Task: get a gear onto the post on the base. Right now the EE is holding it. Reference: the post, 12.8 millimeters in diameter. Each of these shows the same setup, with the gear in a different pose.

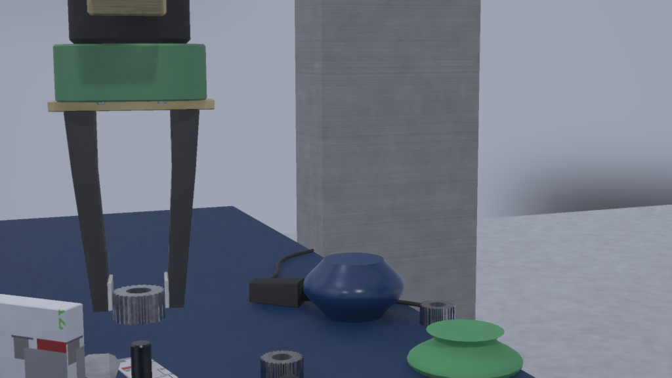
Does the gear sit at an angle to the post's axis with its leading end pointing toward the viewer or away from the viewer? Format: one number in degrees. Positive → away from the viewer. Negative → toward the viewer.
-0.8

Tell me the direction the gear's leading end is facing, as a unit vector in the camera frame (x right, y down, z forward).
[0.01, 0.99, 0.13]

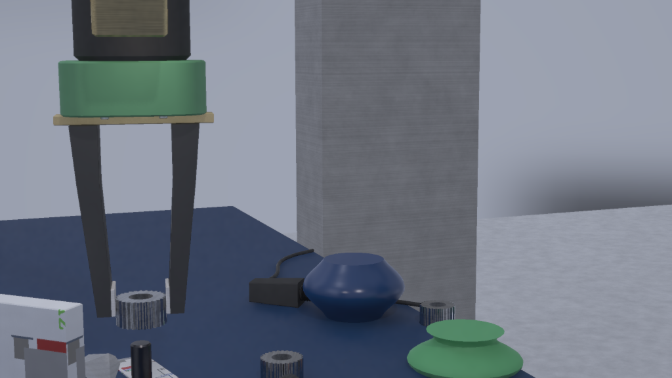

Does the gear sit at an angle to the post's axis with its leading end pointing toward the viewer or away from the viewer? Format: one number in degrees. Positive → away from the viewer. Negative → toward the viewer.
0.0

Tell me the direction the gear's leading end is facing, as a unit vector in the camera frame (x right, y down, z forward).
[0.00, 0.99, 0.14]

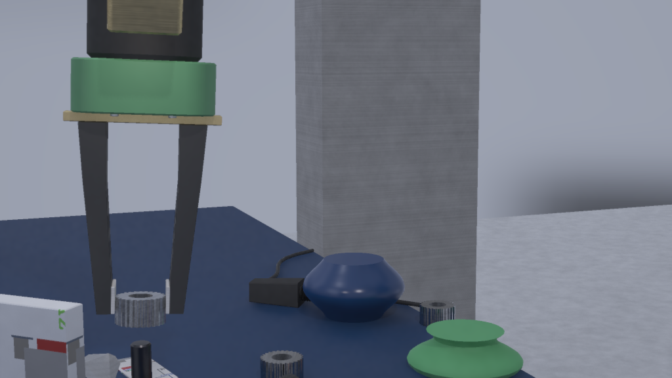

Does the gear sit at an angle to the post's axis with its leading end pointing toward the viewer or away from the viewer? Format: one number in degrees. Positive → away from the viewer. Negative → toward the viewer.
-3.7

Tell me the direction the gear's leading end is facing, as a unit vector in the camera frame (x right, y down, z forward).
[-0.02, 1.00, 0.07]

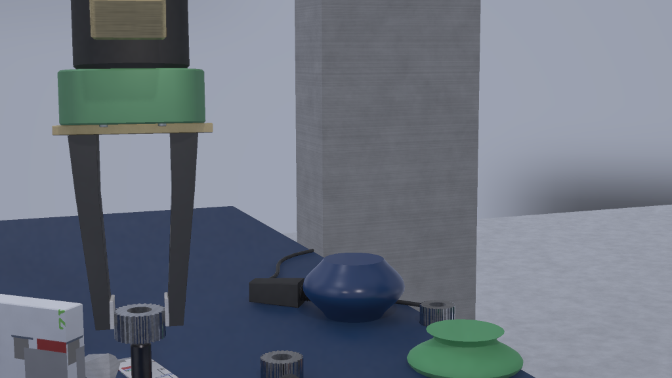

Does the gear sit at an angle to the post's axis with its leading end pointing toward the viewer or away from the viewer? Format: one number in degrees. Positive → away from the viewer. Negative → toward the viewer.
0.0

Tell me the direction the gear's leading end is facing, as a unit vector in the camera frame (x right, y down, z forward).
[0.00, 0.99, 0.14]

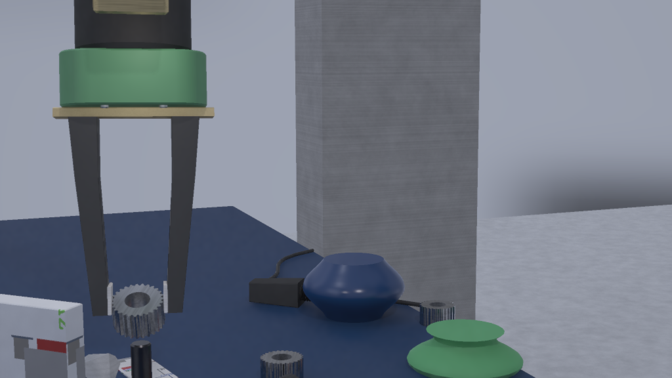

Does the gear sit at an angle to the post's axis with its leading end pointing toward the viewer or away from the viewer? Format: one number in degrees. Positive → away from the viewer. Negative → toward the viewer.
23.7

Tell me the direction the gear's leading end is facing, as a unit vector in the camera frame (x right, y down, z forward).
[-0.03, 0.85, 0.53]

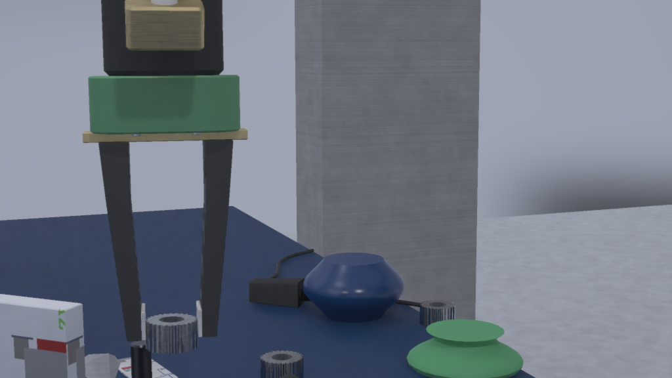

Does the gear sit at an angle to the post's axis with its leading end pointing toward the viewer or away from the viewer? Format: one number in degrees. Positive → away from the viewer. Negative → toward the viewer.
-1.8

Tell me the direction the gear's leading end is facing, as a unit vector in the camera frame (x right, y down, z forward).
[-0.01, 0.99, 0.11]

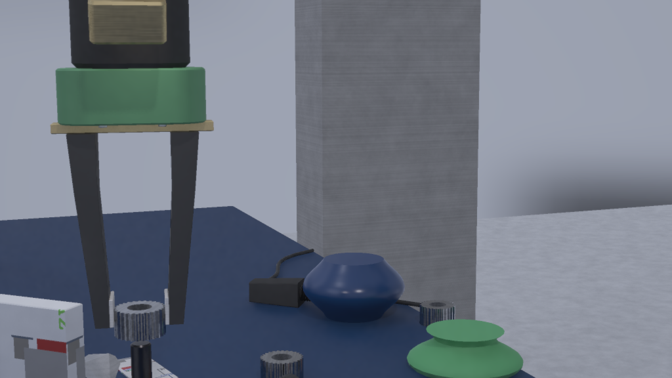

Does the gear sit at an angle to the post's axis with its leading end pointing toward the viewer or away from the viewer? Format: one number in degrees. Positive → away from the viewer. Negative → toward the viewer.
0.0

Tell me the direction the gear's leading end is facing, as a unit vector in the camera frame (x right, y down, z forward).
[0.00, 0.99, 0.14]

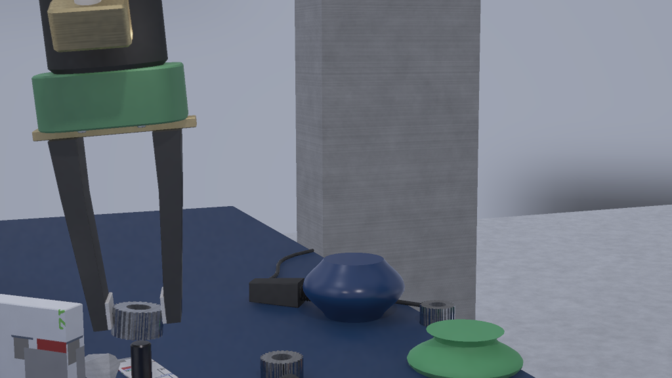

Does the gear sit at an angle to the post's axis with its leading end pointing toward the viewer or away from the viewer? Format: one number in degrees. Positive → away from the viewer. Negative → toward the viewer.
-1.8

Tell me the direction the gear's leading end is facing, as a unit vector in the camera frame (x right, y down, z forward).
[-0.08, 0.99, 0.09]
